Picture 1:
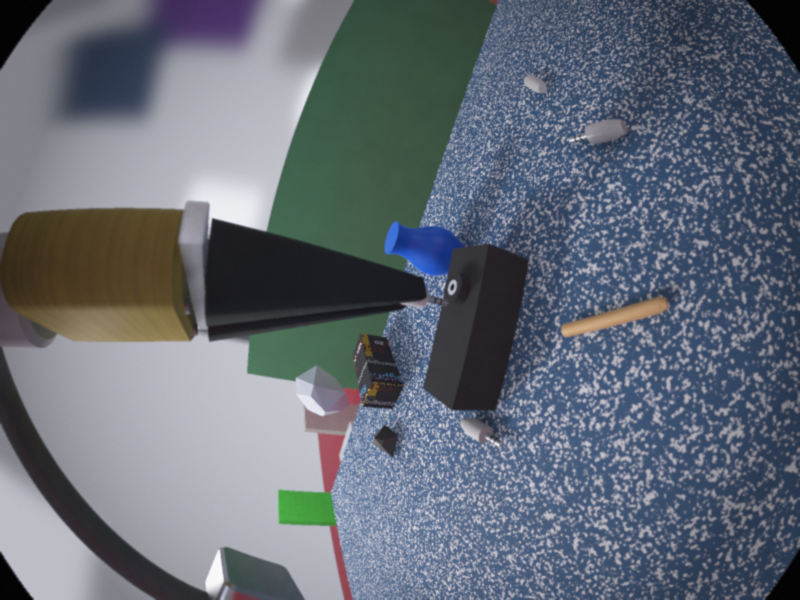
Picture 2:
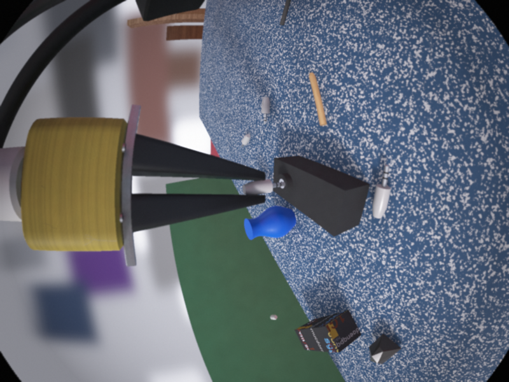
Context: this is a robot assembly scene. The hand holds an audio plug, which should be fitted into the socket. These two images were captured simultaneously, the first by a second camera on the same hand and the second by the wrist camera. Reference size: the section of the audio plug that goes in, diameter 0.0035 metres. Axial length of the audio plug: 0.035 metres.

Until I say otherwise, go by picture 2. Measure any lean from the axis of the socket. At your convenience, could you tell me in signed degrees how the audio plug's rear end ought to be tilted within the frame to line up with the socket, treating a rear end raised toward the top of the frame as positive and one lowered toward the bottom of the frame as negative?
-2°
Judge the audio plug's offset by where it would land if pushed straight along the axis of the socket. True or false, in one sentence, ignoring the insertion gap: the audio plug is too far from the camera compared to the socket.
False, it is not too far from the camera.
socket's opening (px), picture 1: (452, 287)
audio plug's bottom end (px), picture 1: (447, 303)
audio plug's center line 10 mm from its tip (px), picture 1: (430, 299)
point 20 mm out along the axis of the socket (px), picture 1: (418, 278)
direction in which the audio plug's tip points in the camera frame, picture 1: [0.89, 0.18, 0.41]
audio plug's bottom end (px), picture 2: (284, 183)
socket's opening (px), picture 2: (281, 183)
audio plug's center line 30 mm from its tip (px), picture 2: (249, 188)
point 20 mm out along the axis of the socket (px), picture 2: (260, 187)
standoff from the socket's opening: 3.1 mm
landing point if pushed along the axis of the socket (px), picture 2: (287, 183)
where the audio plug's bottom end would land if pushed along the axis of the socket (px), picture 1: (452, 304)
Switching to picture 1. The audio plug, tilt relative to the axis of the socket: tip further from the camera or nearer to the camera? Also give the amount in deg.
further, 2°
